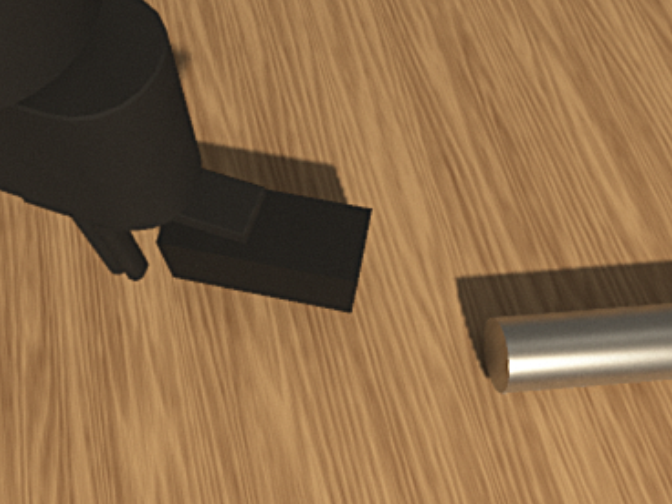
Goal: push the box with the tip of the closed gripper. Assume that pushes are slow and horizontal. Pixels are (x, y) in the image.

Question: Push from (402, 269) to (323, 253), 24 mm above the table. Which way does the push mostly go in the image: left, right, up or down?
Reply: left

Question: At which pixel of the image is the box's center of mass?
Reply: (267, 245)

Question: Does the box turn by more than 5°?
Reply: No
